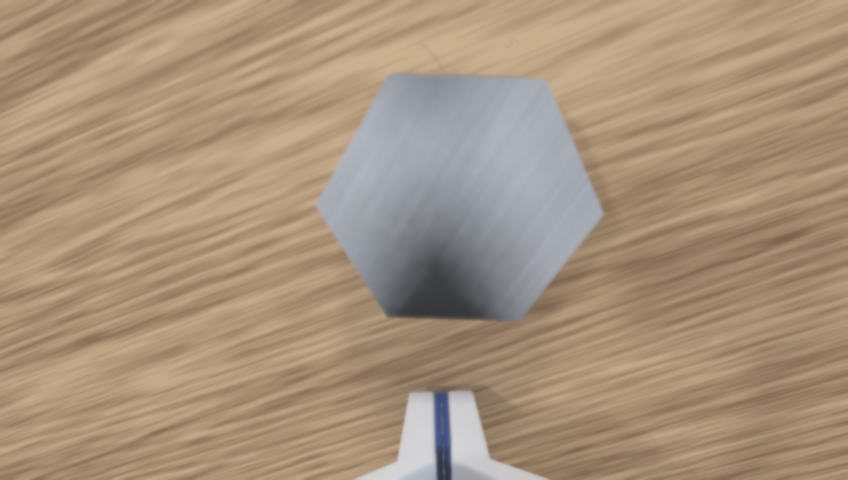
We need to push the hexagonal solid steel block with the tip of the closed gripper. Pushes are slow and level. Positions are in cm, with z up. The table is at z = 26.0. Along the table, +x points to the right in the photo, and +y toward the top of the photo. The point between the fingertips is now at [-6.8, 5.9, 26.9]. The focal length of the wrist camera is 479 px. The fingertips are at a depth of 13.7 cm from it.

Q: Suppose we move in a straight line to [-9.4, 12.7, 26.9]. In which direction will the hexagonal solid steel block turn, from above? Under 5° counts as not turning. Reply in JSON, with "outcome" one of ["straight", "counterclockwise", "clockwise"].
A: {"outcome": "clockwise"}
